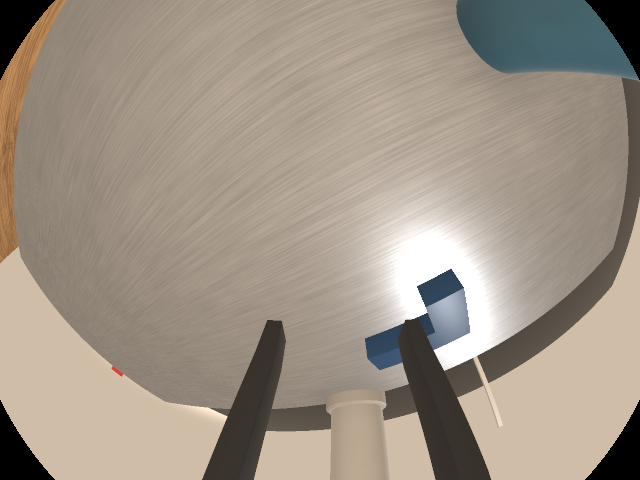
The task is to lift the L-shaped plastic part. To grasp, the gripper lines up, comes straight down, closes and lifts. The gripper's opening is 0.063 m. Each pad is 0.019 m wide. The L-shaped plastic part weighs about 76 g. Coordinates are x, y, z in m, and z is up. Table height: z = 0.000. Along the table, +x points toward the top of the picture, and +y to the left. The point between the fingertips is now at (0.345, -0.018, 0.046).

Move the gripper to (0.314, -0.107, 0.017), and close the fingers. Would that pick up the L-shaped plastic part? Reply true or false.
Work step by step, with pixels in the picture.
Open fingertips: (413, 322) and (478, 314)
Their height above the table: 0.017 m
Way in: clear.
The fingers overlap it by 0.005 m from their tips.
Width at the pads: 0.046 m
Once gripped, the pads press on it about 10° from head-on.
Weight: about 76 g
Center of mass: (425, 328), 0.023 m horizontally from the middle of where it's gripped
The pads can hold that.
Answer: true

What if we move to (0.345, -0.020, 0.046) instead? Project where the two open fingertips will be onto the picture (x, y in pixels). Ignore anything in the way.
(286, 331) and (402, 330)

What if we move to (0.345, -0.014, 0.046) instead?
(275, 331) and (393, 331)

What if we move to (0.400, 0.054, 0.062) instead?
(116, 258) and (232, 266)

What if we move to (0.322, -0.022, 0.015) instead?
(299, 315) and (388, 314)
